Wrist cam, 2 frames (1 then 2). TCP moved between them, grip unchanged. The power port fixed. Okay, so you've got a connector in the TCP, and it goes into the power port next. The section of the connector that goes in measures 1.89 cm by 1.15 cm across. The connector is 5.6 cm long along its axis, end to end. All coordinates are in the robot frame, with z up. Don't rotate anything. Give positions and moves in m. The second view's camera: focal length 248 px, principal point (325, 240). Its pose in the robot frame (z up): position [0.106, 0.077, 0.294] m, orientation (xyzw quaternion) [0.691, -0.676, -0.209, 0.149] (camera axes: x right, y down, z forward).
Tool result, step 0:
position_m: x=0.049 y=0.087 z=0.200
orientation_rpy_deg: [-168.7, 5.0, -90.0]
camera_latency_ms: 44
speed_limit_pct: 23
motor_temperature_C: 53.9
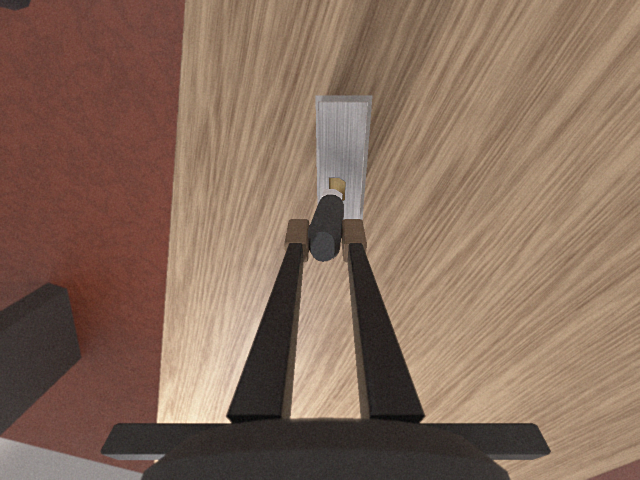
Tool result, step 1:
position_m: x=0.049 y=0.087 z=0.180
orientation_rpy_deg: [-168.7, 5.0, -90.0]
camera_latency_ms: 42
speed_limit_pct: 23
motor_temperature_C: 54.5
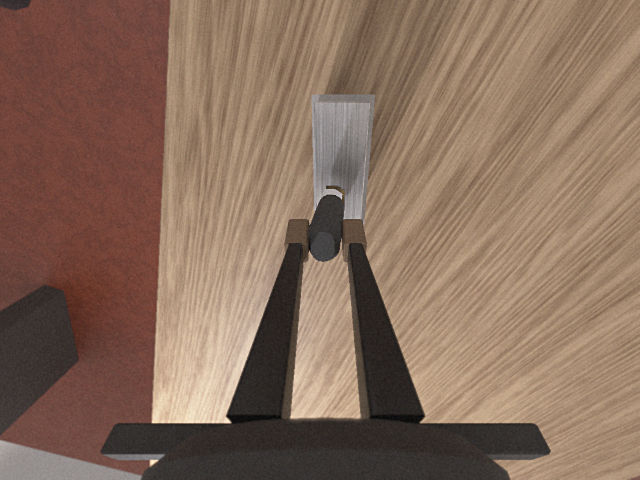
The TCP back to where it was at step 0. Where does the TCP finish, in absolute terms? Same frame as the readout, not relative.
x=0.049 y=0.087 z=0.200
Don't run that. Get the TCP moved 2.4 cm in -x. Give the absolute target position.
x=0.025 y=0.087 z=0.180
